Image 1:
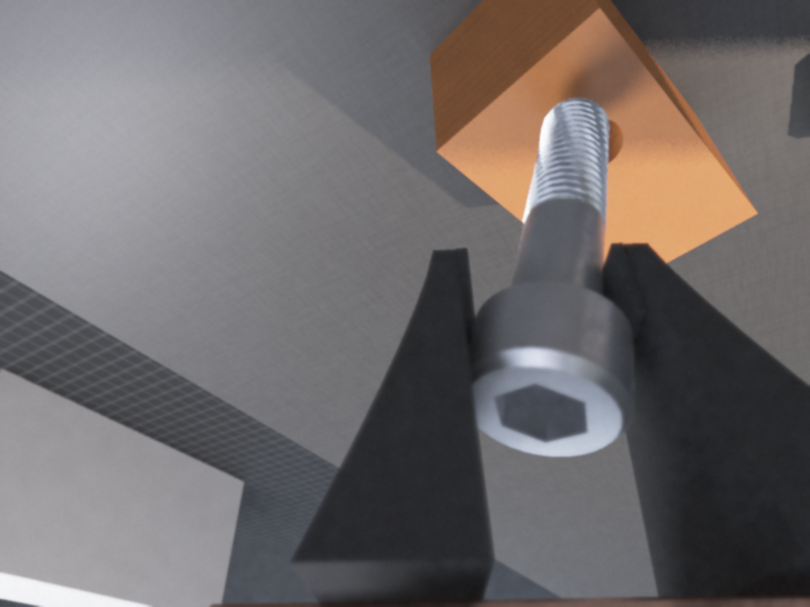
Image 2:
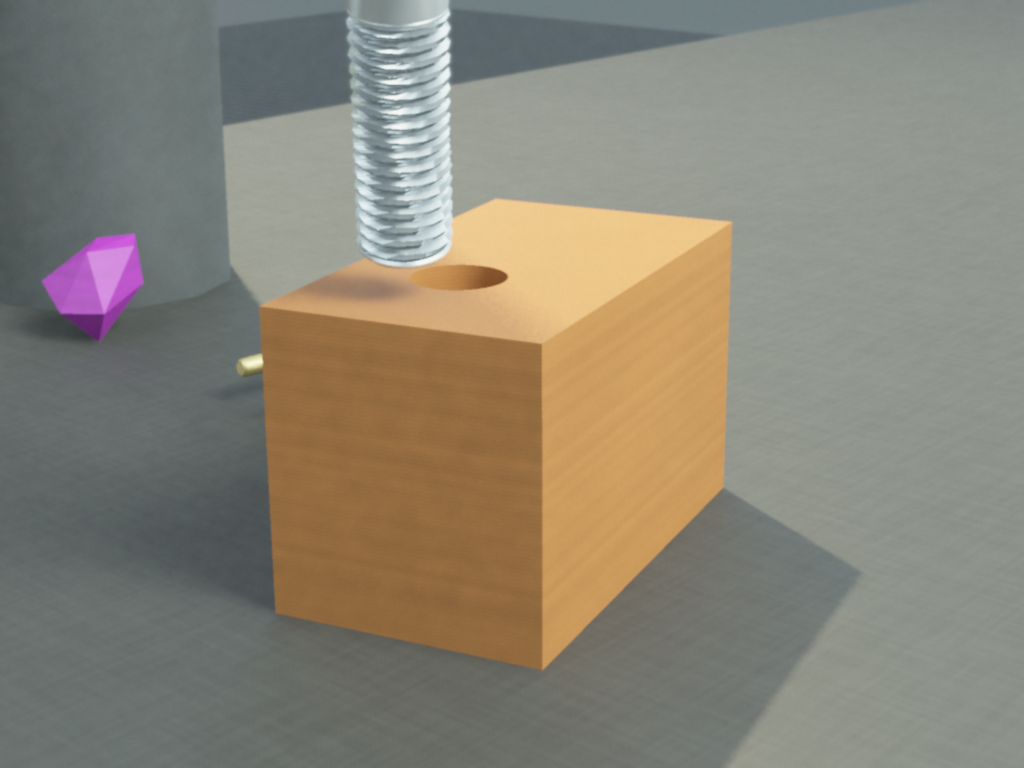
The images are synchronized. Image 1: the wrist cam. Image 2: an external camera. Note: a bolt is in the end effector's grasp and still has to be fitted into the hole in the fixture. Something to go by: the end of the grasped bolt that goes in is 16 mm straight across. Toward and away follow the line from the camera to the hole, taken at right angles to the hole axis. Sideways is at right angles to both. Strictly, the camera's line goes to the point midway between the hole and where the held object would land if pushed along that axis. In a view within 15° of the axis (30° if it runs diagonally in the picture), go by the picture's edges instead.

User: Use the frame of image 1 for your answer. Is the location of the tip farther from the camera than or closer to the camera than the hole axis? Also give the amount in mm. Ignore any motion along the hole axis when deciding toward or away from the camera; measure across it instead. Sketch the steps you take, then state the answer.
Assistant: Image 1: tip at (575,126), hole at (590,146)
Image 2: tip at (405,246), hole at (458,277)
Let g be the gap along the axis, d the offset away from image 1's camera, and s the offset to the right in image 1
s ≈ -1.7 mm
In image 1 it looks -5.9 mm out along the axis: 0.62 g + 0.78 d + 0.01 s = -5.9
In image 2 it looks 5.2 mm out along the axis: 0.97 g + 0.18 d + 0.18 s = 5.2
Solving: g = 8.3 mm, d = -14.1 mm
=> 14.1 mm closer
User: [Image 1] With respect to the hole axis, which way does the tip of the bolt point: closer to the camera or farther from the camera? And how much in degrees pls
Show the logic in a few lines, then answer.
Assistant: Tip at (575,126)
50 mm back along its center line: (560,254)
If it were straight, that would be at (629,275)
The difference has a component of 34.2 px closer to the camera
At about 3.49 px/mm, that's 34.2 / 3.49 = 9.8 mm
Its rear end leans asin(9.8 / 50) = 11° that way, so its tip points farther from the camera
=> 11° farther
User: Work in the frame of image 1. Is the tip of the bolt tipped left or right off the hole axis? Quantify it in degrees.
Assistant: 12° right
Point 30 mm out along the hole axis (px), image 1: (618,220)
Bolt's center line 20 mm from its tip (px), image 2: (401,138)
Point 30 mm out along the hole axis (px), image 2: (455,104)
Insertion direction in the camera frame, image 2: [0.01, 0.95, 0.31]
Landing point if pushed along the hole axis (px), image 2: (406,295)
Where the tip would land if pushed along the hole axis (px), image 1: (569,108)
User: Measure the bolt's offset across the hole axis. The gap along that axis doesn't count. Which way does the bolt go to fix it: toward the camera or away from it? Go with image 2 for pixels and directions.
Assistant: Away from the camera, 11.1 mm.
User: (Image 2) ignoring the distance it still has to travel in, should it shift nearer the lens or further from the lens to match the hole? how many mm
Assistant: further from the lens, 11.1 mm
